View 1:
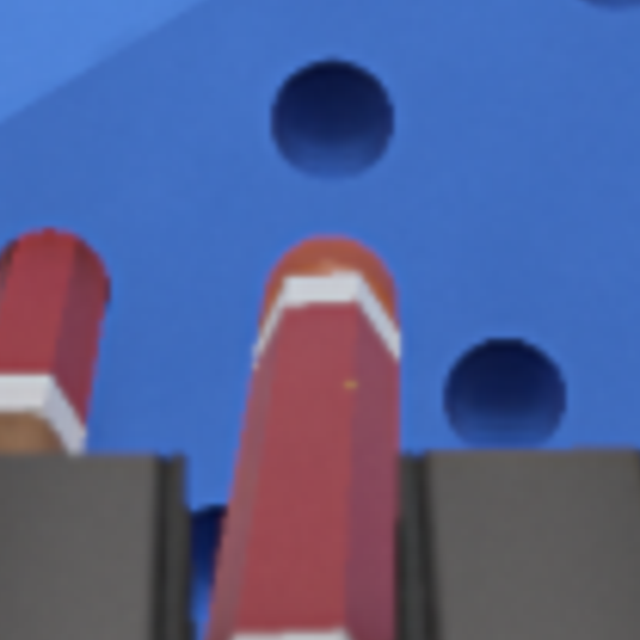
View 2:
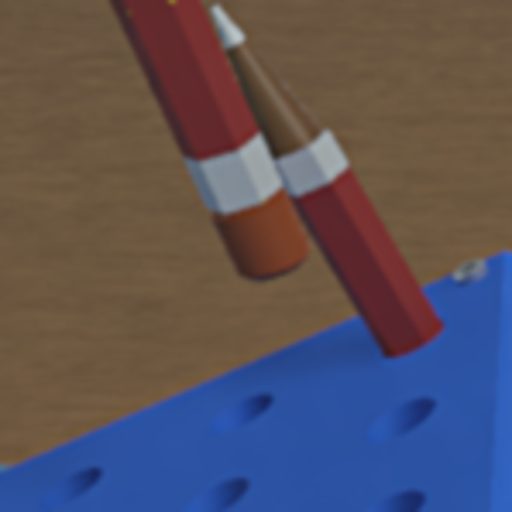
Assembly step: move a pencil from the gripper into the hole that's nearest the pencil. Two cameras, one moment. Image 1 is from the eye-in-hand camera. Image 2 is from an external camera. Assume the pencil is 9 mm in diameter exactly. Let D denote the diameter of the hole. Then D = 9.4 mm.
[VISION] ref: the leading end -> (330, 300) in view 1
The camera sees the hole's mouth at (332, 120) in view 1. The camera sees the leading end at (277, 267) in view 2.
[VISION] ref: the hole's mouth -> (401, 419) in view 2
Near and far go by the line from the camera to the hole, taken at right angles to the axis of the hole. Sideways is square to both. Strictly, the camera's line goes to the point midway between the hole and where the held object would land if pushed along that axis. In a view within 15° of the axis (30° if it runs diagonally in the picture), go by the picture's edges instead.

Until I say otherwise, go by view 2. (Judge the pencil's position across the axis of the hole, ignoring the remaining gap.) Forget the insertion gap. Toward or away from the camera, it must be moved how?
Toward the camera
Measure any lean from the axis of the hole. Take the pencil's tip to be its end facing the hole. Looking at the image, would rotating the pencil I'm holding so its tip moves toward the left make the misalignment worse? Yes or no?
Yes
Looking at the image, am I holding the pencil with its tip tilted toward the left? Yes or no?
Yes
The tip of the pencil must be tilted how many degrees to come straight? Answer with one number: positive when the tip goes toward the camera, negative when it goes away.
+4°
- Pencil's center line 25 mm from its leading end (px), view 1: (321, 412)
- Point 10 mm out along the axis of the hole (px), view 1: (335, 166)
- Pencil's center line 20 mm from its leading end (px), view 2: (205, 110)
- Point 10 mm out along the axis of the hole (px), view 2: (359, 352)
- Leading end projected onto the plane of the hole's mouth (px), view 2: (374, 421)
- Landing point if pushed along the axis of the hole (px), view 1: (324, 183)
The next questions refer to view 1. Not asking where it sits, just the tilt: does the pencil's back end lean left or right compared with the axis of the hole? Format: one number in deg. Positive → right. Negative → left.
-2
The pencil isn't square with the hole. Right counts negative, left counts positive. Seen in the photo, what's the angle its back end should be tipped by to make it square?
-2°
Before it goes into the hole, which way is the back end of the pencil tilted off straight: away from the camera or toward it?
The back end is tilted 8° toward the camera.
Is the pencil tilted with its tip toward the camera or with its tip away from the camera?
It's tilted 8° with its tip away from the camera.
